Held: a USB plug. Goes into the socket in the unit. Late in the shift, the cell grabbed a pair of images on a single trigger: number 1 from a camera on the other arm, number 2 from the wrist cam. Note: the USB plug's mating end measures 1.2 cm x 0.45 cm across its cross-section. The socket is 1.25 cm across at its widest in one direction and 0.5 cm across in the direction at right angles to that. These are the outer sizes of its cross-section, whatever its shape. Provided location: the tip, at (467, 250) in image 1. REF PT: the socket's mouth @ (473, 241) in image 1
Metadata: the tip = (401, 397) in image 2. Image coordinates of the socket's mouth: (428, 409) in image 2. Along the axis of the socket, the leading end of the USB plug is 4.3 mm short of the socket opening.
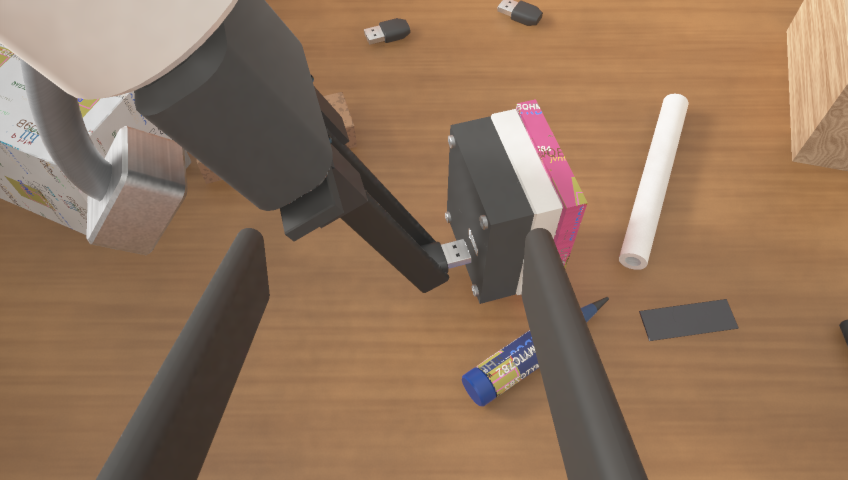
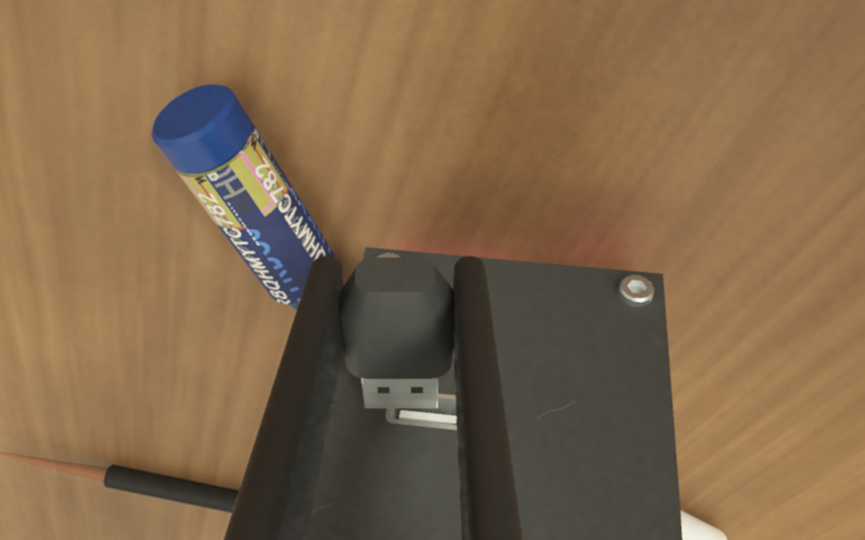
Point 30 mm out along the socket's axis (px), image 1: (413, 256)
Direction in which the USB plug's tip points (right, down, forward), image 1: [0.96, -0.25, 0.12]
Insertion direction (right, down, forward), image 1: [0.96, -0.24, 0.14]
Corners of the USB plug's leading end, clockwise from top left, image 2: (366, 385), (437, 385), (437, 408), (364, 408)
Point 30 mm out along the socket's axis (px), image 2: (426, 302)
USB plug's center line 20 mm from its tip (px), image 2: (397, 324)
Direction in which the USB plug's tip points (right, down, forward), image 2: [0.00, 0.65, 0.76]
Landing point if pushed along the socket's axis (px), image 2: (402, 410)
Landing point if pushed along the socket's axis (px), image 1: (476, 248)
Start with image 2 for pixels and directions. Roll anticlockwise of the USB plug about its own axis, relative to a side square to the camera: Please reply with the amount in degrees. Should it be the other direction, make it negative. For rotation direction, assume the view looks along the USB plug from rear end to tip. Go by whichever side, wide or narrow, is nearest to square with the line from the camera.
-4
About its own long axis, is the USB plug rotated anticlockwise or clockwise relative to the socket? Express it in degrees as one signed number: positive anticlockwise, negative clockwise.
7
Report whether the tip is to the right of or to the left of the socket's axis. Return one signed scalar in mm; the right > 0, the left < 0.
-4.4
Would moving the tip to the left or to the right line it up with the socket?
Right
